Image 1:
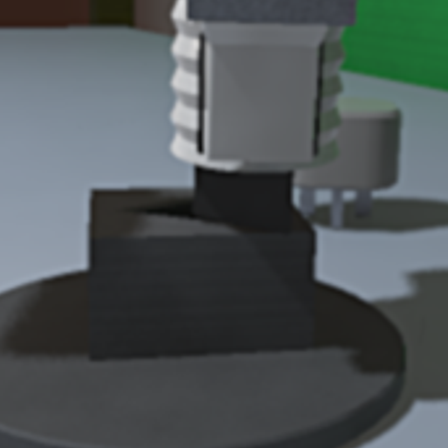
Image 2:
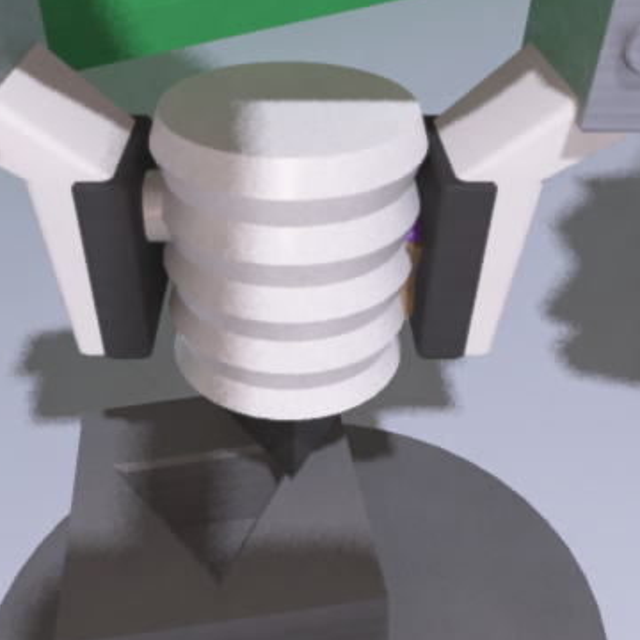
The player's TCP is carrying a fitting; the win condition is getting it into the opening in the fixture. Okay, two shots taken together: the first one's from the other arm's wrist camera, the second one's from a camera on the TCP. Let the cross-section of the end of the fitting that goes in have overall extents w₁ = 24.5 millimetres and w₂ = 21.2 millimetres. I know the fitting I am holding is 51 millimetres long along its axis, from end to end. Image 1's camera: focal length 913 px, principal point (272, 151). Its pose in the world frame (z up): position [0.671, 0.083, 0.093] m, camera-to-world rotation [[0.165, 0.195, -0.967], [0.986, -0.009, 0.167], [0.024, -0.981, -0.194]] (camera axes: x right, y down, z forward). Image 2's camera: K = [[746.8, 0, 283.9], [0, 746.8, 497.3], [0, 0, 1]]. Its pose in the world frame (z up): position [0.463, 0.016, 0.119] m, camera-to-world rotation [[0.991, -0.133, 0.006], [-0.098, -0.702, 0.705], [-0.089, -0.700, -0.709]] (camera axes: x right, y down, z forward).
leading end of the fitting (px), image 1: (253, 217)
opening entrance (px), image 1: (194, 208)
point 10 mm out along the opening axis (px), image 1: (195, 168)
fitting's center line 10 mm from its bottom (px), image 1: (254, 176)
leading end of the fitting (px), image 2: (287, 424)
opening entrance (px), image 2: (213, 491)
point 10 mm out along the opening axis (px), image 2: (202, 444)
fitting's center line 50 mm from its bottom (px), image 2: (288, 109)
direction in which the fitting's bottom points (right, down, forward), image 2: [0.00, 0.71, 0.71]
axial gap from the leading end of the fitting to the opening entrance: 1.2 mm
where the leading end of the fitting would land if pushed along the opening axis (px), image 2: (287, 429)
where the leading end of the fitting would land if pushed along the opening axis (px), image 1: (253, 221)
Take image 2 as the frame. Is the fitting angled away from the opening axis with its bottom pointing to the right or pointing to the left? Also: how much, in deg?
left, 5°
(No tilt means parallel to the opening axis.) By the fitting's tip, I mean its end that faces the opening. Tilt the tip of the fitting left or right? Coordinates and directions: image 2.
Right
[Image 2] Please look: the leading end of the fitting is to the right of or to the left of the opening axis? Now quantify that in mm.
right, 13.8 mm
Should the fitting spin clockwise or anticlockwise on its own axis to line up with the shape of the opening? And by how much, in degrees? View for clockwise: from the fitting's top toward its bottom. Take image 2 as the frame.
anticlockwise, 2°
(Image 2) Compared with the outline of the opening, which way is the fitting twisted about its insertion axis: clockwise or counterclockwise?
It's twisted clockwise.
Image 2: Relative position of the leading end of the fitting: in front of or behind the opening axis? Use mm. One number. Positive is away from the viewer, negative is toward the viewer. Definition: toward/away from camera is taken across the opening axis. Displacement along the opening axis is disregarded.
12.0
